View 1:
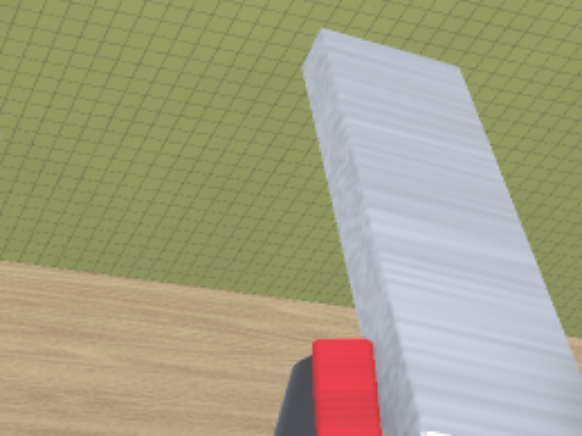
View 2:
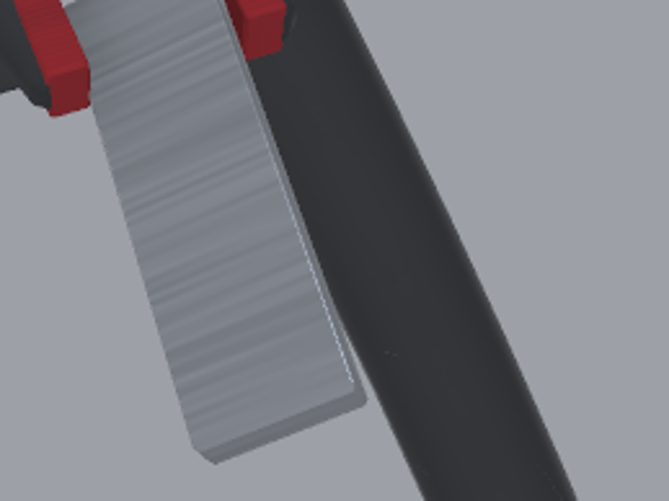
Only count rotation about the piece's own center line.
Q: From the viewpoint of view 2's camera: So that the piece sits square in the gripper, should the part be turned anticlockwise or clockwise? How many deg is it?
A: clockwise, 22°
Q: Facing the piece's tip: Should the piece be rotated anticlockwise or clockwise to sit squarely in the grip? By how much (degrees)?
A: clockwise, 22°
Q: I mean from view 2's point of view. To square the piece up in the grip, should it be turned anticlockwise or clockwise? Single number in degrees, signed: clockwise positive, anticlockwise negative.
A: 22
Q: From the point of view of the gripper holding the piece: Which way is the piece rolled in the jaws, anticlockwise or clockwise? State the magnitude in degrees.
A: clockwise, 22°
